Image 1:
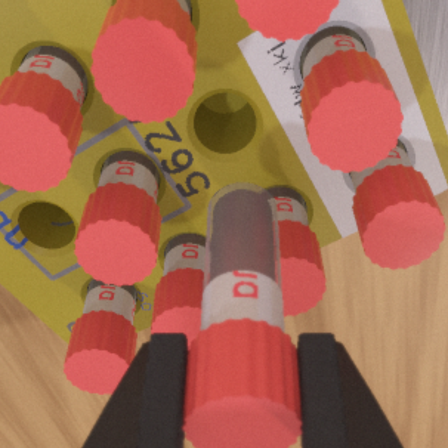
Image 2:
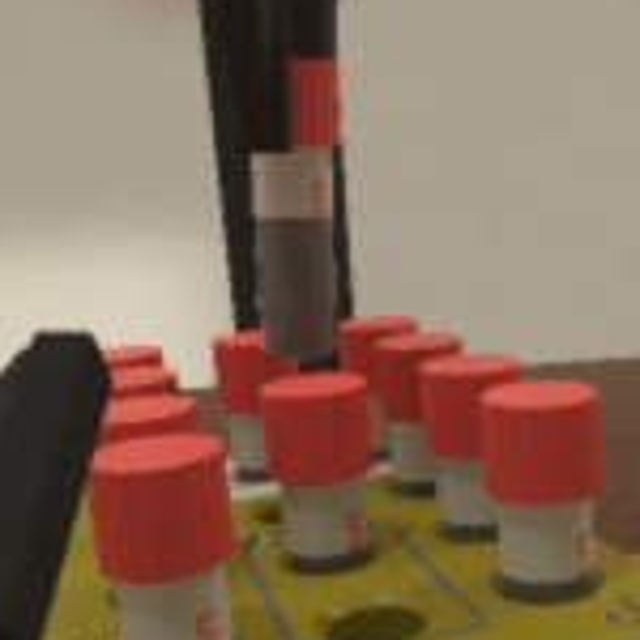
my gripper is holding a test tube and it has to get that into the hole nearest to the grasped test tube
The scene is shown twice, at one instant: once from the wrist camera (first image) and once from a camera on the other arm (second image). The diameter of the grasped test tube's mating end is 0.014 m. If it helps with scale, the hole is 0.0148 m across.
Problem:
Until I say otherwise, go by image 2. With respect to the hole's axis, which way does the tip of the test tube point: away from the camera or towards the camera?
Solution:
Away
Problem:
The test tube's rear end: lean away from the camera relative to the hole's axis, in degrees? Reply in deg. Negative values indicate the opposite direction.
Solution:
-3
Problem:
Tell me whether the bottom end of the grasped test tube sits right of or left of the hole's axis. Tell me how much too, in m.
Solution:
Right, 0.0037 m
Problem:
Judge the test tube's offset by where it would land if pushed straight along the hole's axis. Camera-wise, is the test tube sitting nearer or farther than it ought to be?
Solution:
farther
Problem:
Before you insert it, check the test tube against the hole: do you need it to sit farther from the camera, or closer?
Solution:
Closer
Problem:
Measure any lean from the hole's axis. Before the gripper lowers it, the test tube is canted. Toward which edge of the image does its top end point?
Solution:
Right
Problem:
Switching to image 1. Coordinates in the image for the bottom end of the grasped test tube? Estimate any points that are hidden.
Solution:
[242, 209]
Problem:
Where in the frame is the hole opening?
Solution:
[225, 127]
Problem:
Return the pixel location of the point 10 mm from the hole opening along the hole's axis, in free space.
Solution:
[225, 148]
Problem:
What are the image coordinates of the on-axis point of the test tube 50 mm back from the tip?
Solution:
[242, 414]
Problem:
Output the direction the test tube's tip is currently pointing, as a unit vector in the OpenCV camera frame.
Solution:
[0.00, -0.78, 0.63]
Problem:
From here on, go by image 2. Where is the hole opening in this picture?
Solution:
[294, 508]
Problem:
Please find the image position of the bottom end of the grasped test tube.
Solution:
[299, 352]
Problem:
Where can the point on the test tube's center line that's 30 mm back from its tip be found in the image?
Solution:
[293, 192]
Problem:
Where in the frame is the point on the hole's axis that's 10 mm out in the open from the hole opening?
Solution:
[289, 458]
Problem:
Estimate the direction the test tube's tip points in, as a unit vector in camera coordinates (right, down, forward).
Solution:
[-0.01, 0.97, 0.25]
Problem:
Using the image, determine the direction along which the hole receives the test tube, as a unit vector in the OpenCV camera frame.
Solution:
[0.06, 0.97, 0.22]
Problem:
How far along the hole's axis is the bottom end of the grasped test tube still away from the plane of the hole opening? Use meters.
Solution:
0.0299 m
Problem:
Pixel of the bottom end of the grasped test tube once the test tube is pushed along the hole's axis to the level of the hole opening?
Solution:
[313, 502]
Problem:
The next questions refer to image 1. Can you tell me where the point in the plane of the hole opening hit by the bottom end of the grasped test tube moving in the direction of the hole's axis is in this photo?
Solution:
[239, 138]
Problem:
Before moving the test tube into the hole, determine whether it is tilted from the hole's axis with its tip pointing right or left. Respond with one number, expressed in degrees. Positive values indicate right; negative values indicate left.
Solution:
2
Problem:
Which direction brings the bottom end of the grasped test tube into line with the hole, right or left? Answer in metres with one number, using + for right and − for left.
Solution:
-0.0032
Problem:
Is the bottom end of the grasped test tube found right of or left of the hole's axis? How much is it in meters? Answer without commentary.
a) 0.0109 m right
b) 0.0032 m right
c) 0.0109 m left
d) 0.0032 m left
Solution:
b
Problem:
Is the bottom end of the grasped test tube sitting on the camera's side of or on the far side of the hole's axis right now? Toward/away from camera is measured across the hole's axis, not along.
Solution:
Far side
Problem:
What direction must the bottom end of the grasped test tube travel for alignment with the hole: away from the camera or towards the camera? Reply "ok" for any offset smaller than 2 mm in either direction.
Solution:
Towards
